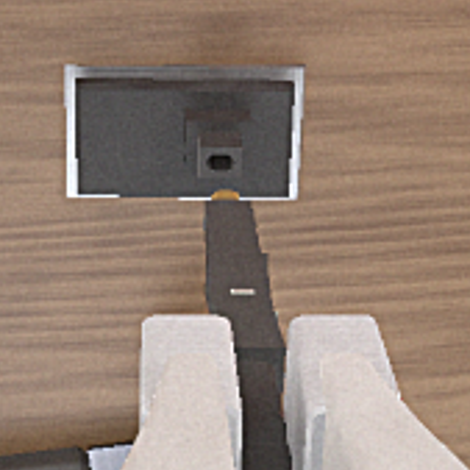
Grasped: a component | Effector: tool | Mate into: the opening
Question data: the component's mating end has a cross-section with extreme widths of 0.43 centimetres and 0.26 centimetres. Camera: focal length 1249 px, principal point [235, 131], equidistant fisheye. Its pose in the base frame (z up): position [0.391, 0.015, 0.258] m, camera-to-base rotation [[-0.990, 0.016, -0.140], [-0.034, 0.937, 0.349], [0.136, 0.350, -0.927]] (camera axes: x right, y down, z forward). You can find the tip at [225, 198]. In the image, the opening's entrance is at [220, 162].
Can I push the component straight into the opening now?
Yes. It's lined up and straight, so push it straight in.

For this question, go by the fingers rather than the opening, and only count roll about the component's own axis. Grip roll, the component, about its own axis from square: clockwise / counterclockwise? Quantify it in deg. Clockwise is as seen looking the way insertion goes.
Can't tell exactly from this view: probably between 12 degrees clockwise and 15 degrees counterclockwise. A closer look or another angle would help.

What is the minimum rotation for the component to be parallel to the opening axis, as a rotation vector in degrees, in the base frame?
[0, 0, 0]

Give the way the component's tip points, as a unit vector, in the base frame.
[-0.07, 0.00, -1.00]

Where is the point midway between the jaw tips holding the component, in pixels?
[256, 392]

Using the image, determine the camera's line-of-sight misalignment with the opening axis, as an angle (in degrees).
22 degrees

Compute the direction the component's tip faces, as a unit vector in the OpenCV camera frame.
[-0.06, -0.35, 0.93]

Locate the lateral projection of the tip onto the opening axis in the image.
[225, 198]
